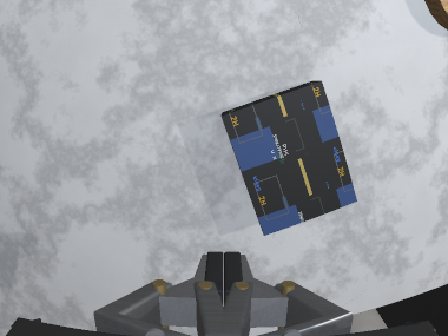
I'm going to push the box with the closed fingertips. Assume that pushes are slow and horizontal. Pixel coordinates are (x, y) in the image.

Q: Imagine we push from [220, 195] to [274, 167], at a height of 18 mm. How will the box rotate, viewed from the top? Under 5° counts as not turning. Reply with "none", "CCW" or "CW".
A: none
